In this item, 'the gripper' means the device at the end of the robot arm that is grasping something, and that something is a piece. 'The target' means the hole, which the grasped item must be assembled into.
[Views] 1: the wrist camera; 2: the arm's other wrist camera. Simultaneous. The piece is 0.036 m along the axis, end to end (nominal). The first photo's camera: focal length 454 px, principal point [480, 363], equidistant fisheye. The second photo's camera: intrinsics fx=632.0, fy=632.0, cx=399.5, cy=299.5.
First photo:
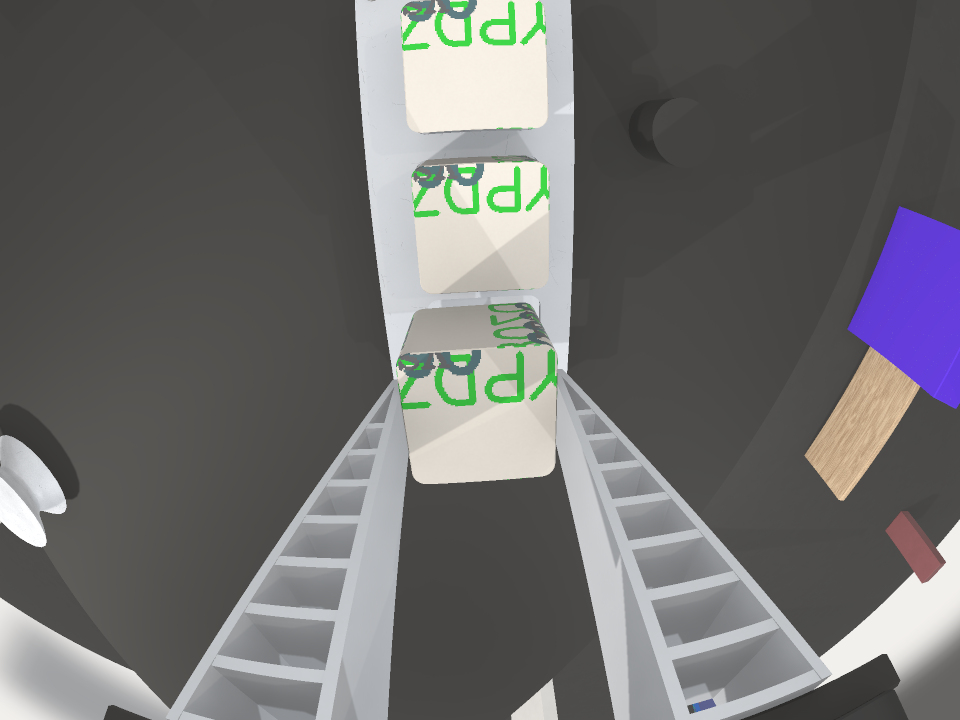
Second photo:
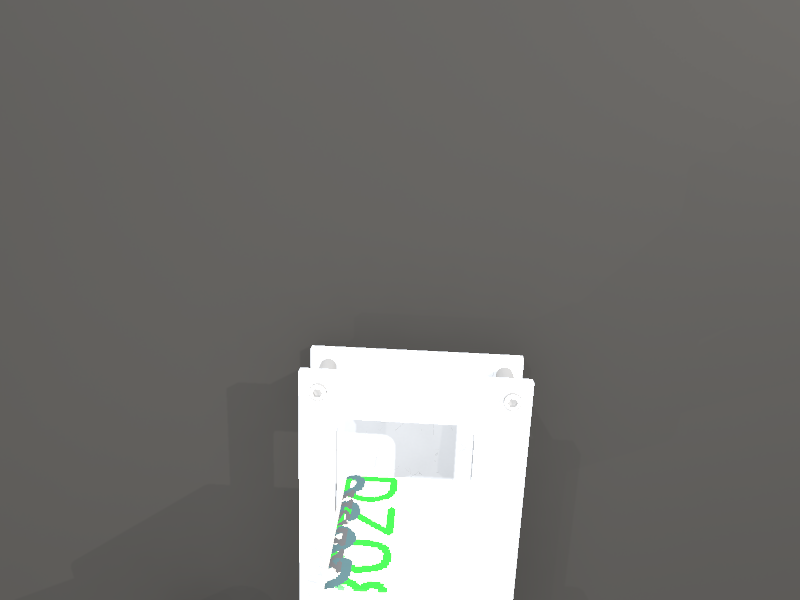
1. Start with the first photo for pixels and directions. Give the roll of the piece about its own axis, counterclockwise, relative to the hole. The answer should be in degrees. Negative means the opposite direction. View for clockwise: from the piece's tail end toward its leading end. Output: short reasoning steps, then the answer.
Across its leading end, its midline runs from [417, 366] to [535, 358]
Matched to the hole, that would run from [417, 365] to [535, 359]
So it's rolled about 1° counterclockwise
Answer: 1
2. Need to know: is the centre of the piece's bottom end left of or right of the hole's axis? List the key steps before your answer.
Leading end at [476, 362], hole at [485, 348]
Gap along the axis ≈ 17.7 mm
Pushed straight in, it lands at [474, 337]
Its miss has a component of 9.9 px left
Scale that way ≈ 2.84 px/mm
Offset = 9.9 / 2.84 = 3.5 mm
Answer: Left
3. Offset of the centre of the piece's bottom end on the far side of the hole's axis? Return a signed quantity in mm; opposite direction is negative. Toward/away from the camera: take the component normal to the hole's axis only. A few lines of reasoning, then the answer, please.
The first photo: leading end at [476, 362], hole at [485, 348]
The second photo: leading end at [413, 537], hole at [402, 484]
Let g be the gap along the axis, d the offset away from the first photo's camera, and s the offset to the right in the first photo
s ≈ -3.5 mm
In the first photo it looks 4.1 mm out along the axis: 0.46 g + 0.89 d + 0.02 s = 4.1
In the second photo it looks 12.9 mm out along the axis: 0.52 g - 0.85 d + 0.05 s = 12.9
Solving: g = 17.8 mm, d = -4.5 mm
Answer: -4.5
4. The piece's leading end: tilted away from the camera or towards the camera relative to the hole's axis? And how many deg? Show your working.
Leading end at [476, 362]
30 mm back along its center line: [479, 408]
If it were straight, that would be at [480, 419]
The difference has a component of 10.3 px towards the camera
At about 3.15 px/mm, that's 10.3 / 3.15 = 3.3 mm
Its tail end leans asin(3.3 / 30) = 6° that way, so its leading end points away from the camera
Answer: Away, 6°
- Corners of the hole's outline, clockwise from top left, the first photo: [426, 300], [540, 294], [538, 391], [436, 397]
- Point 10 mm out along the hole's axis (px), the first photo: [487, 362]
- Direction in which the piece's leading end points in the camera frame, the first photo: [-0.04, -0.39, 0.92]
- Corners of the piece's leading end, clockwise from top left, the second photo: [340, 473], [491, 480], [481, 596], [342, 588]
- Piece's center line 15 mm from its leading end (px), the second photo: [411, 582]
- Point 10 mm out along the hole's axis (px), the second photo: [401, 504]
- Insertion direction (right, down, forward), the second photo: [0.04, -0.26, 0.96]
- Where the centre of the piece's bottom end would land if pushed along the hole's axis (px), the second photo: [415, 498]
